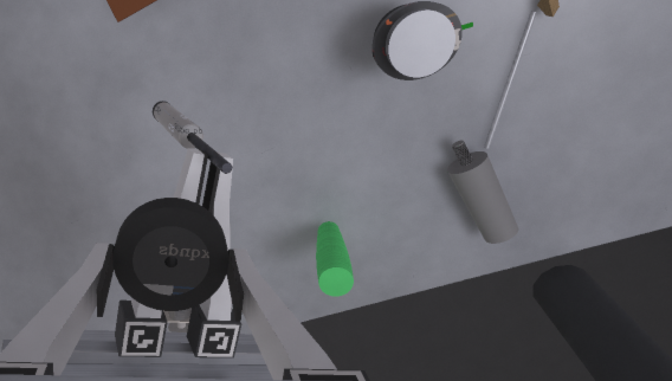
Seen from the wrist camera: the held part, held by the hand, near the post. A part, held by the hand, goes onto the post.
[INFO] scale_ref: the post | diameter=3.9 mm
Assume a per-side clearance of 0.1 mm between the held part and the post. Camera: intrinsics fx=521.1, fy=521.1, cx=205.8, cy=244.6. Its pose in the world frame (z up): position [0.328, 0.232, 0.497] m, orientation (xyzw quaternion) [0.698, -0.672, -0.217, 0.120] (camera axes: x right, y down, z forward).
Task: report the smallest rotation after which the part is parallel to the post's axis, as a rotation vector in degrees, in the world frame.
[12, 1, 0]
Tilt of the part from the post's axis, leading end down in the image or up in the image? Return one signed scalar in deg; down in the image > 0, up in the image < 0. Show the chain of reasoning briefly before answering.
Leading end at (171, 248)
10 mm back along its center line: (171, 262)
If it were straight, that would be at (177, 261)
The difference has a component of 0.5 px down in the image
At about 2.86 px/mm, that's 0.5 / 2.86 = 0.2 mm
Its back end leans asin(0.2 / 10) = 1° that way, so its leading end points up in the image
=> -1
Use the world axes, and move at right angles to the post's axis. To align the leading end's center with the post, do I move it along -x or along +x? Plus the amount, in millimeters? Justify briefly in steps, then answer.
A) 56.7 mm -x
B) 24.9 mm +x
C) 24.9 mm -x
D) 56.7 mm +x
Move right ≈ 20.0 mm, along [-0.01, -0.92, -0.39]
Move down in the image ≈ -25.1 mm, along [-1.00, -0.01, 0.07]
x: 20.0 × -0.01 + -25.1 × -1.0 = 24.9 mm
=> B
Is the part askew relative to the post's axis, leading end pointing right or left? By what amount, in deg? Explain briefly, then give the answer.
Leading end at (171, 248)
10 mm back along its center line: (171, 262)
If it were straight, that would be at (177, 261)
The difference has a component of 6.3 px left
At about 3.12 px/mm, that's 6.3 / 3.12 = 2.0 mm
Its back end leans asin(2.0 / 10) = 12° that way, so its leading end points right
=> 12° right
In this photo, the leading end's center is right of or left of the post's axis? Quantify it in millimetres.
20.0 mm left
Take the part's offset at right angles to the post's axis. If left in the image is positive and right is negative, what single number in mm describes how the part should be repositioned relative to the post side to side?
-20.0 mm
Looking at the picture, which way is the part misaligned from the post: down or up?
Down
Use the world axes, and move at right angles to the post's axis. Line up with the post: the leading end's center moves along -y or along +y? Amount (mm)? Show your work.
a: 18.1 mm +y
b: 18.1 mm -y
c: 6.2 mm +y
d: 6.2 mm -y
Move right ≈ 20.0 mm, along [-0.01, -0.92, -0.39]
Move down in the image ≈ -25.1 mm, along [-1.00, -0.01, 0.07]
y: 20.0 × -0.92 + -25.1 × -0.01 = -18.1 mm
=> b
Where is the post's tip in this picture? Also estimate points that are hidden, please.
(226, 168)
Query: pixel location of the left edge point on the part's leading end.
(116, 249)
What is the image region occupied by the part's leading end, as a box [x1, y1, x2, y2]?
[116, 196, 226, 296]
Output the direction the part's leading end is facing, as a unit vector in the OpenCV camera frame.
[-0.05, -0.42, 0.91]
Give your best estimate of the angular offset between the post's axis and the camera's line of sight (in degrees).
23
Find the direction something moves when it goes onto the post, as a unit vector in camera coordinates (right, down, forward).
[-0.26, -0.39, 0.89]
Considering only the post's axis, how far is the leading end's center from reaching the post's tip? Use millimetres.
3.7 mm
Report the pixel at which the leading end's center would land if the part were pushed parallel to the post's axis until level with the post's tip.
(169, 244)
